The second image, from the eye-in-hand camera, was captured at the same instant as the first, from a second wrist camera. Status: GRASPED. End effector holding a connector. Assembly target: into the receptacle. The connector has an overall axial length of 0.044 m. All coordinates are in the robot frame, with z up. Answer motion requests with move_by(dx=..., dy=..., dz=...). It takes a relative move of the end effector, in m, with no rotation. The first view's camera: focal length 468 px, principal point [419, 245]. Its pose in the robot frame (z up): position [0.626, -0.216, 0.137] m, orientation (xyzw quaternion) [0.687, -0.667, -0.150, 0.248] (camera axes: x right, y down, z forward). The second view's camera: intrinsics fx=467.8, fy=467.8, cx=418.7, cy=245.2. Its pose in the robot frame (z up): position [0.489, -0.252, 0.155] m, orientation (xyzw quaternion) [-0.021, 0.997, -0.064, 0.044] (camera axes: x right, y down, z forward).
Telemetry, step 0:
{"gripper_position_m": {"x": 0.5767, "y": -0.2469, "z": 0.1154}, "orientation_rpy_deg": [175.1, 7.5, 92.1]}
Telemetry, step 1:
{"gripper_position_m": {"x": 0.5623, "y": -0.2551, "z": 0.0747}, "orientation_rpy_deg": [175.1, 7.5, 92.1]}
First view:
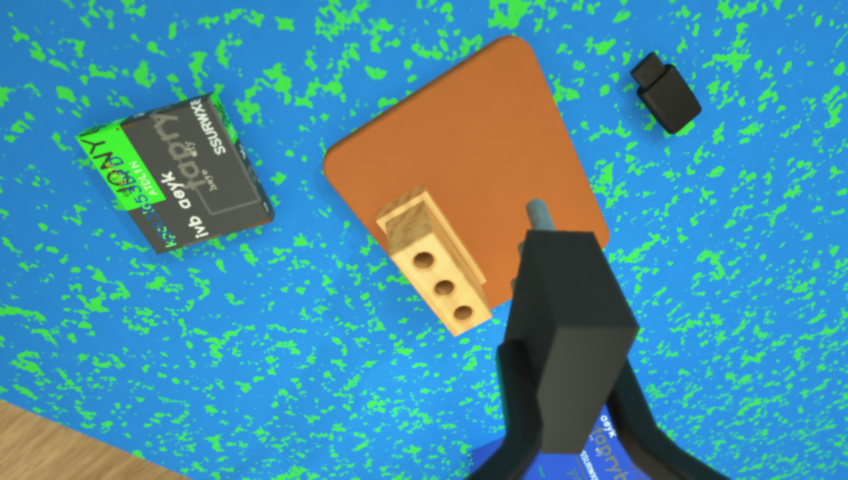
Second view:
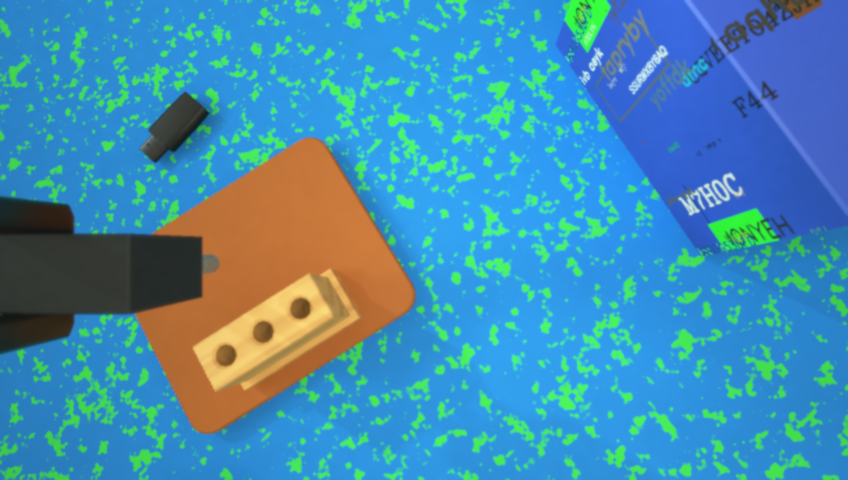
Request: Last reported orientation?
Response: [175.1, 7.5, 92.1]

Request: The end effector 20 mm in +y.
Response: move_by(dx=0.0000, dy=0.0200, dz=0.0000)
